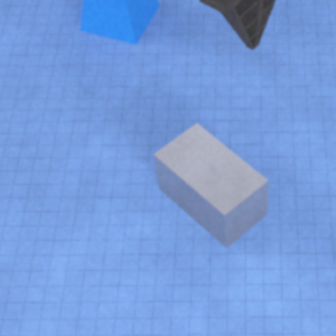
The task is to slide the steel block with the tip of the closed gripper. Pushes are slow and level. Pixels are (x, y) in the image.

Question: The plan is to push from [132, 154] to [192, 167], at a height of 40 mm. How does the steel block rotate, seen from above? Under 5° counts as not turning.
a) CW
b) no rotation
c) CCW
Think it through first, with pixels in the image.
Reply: In the image, it goes mostly right.
The center of mass is at [211, 184]. Projected to the push's height, it's at [210, 172].
The push's line passes through the center of mass.
Pushing right, through the center of mass, slides it with almost no turn.
Answer: b
